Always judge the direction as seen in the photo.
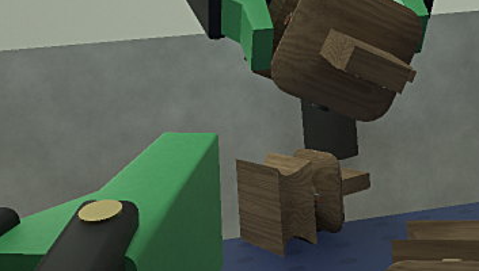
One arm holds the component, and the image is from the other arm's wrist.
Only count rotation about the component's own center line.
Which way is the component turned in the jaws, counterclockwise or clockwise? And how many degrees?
Clockwise, 27°
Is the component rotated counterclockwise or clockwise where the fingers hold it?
Clockwise
